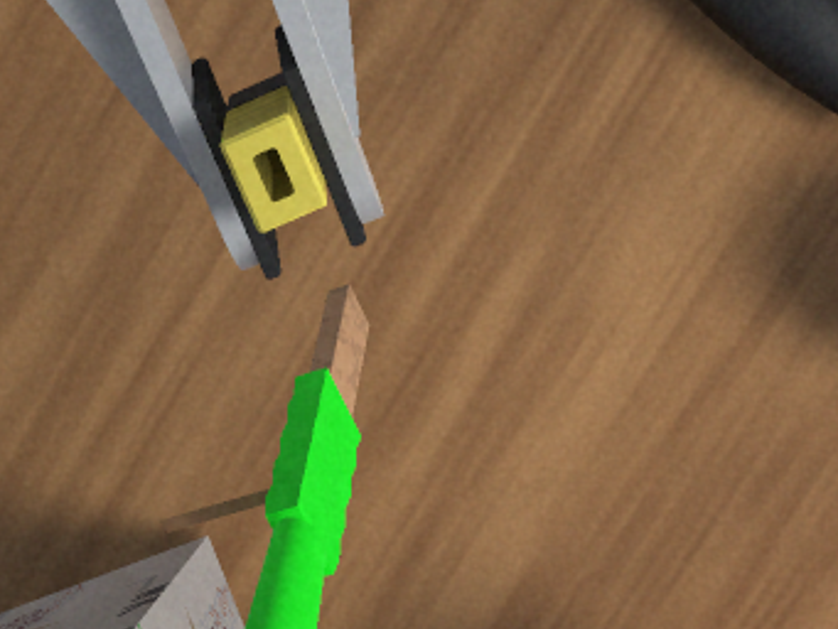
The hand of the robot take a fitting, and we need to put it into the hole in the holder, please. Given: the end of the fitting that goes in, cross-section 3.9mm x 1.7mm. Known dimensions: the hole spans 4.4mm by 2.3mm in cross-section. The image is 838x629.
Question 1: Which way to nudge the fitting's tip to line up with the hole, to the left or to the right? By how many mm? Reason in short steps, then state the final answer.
Tip at (349, 307), hole at (273, 175)
Gap along the axis ≈ 25.6 mm
Pushed straight in, it lands at (340, 224)
Its miss has a component of 67.7 px to the right
Scale that way ≈ 11.6 px/mm
Offset = 67.7 / 11.6 = 5.8 mm
=> 5.8 mm left
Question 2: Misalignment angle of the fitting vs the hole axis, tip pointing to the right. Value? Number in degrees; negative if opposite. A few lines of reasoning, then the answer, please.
Tip at (349, 307)
30 mm back along its center line: (297, 555)
If it were straight, that would be at (364, 452)
The difference has a component of 63.3 px to the left
At about 16.77 px/mm, that's 63.3 / 16.77 = 3.8 mm
Its rear end leans asin(3.8 / 30) = 7° that way, so its tip points to the right
=> 7
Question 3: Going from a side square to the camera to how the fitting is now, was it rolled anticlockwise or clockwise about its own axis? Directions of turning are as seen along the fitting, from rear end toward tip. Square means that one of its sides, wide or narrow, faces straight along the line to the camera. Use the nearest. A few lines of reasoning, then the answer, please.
Across its tip, its midline runs from (338, 311) to (359, 304)
Square to the camera, that would run from (337, 305) to (360, 310)
So it's rolled about 33° anticlockwise
=> Anticlockwise
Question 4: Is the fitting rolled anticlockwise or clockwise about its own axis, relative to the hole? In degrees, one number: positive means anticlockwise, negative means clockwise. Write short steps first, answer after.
Across its tip, its midline runs from (338, 311) to (359, 304)
Matched to the hole, that would run from (338, 311) to (359, 304)
So it's rolled about 0°
=> 0
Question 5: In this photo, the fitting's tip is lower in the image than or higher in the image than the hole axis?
Lower
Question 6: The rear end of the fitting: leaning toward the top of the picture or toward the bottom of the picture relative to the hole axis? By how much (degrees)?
14° down
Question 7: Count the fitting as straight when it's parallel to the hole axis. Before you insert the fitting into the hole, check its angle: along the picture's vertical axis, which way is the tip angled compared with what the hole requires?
Up
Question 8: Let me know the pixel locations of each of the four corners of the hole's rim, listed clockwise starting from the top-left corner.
(251, 157), (275, 146), (296, 193), (272, 203)
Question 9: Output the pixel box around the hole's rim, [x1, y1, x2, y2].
[251, 146, 296, 203]
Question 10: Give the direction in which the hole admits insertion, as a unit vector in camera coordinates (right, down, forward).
[0.04, -0.37, 0.93]
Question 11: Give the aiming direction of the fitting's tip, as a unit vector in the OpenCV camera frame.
[0.17, -0.58, 0.80]
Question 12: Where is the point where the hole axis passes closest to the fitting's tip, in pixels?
(270, 250)
